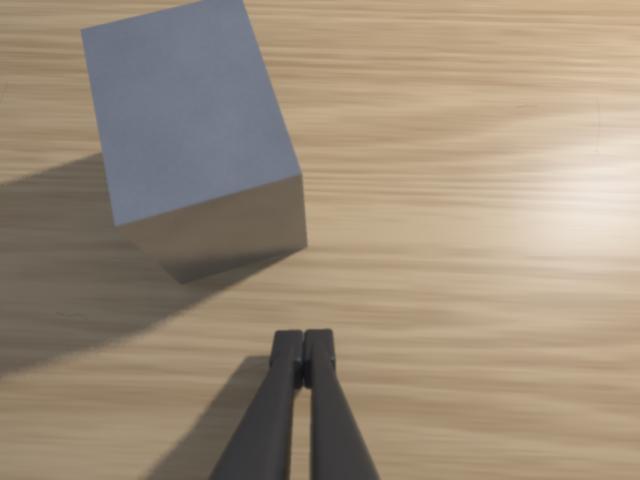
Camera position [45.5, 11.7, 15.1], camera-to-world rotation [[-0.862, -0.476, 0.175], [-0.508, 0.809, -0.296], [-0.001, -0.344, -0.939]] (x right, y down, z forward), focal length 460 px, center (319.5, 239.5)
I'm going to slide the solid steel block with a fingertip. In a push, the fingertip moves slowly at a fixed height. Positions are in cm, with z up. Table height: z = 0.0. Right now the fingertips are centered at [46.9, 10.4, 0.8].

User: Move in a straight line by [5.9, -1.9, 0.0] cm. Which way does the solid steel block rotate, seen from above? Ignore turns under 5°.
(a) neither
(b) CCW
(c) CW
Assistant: c

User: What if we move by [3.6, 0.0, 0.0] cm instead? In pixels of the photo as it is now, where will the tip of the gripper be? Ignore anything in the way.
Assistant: [208, 285]

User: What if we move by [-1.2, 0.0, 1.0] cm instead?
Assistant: [340, 360]
